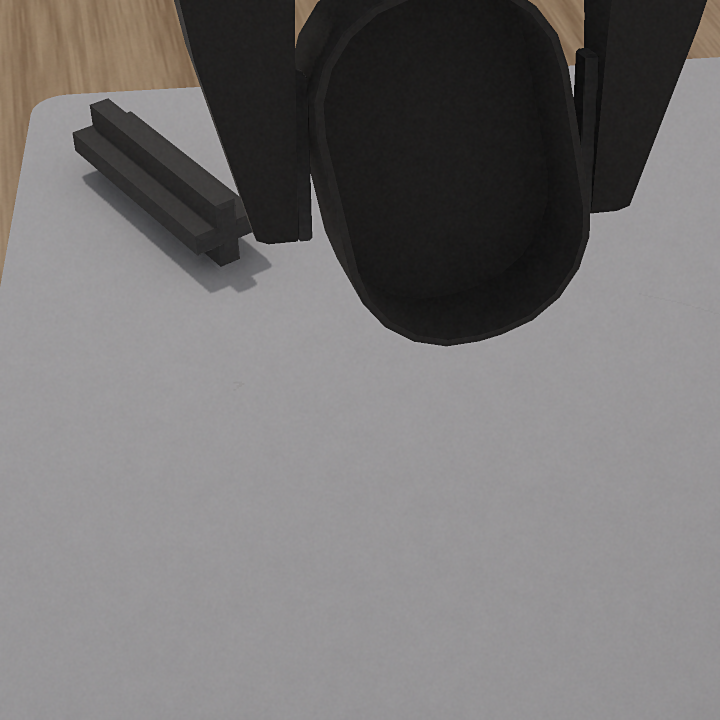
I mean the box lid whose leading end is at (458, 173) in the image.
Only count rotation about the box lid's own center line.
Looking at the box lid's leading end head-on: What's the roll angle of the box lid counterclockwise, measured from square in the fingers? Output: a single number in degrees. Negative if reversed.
11.7
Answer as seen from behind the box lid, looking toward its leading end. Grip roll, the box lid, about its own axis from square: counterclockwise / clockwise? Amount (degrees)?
11.7° clockwise
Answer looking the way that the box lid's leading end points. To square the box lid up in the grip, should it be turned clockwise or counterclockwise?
counterclockwise
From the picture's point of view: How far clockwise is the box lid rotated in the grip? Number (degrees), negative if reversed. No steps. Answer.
-11.7
